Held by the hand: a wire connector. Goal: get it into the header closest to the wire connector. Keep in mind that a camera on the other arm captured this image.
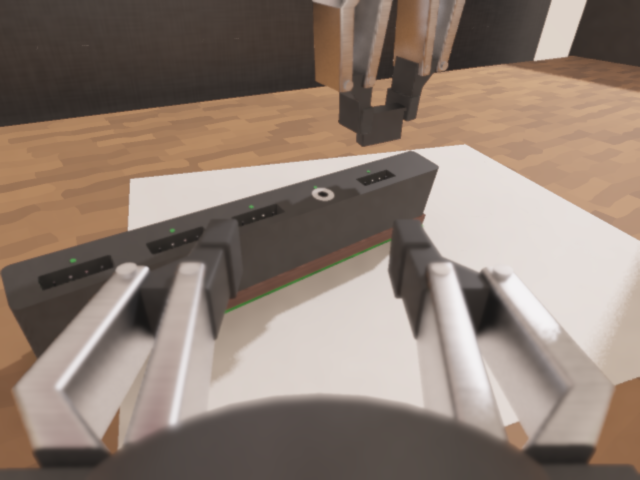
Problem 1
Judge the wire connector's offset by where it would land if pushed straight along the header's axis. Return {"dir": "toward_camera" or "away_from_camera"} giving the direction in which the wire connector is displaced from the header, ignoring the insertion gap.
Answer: {"dir": "away_from_camera"}
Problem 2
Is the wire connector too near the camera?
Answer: No
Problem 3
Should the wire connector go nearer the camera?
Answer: Yes
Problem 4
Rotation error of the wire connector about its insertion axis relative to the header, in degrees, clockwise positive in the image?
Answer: +12.6
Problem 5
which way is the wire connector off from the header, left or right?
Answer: left
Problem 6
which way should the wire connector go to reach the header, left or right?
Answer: right
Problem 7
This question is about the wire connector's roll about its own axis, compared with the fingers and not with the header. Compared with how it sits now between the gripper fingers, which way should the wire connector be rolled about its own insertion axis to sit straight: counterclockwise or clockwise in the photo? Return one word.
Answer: counterclockwise
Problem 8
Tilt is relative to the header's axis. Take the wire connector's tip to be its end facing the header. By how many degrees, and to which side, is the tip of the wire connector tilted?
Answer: 7.4° to the right
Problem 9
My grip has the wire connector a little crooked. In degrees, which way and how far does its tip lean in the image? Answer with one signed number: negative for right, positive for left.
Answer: -7.4°
